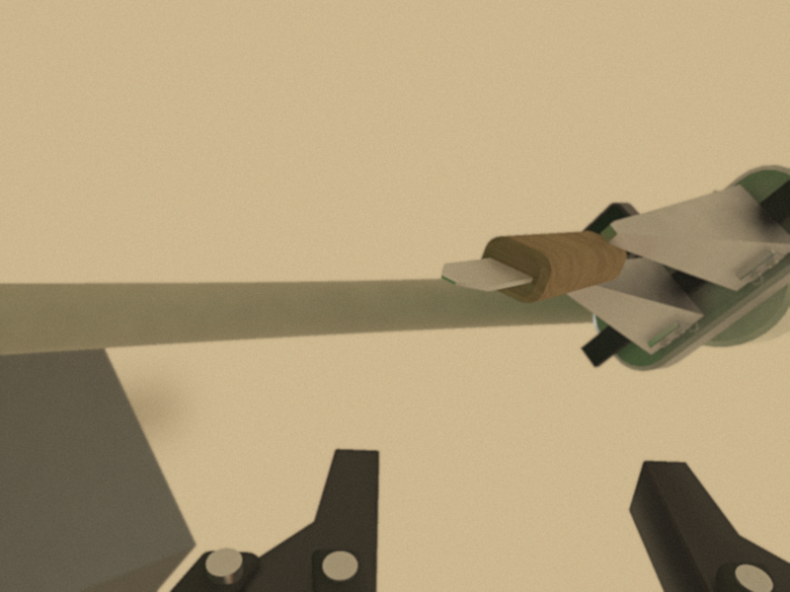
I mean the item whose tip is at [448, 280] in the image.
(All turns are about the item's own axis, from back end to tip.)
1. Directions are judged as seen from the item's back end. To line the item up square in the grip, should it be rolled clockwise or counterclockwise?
Counterclockwise
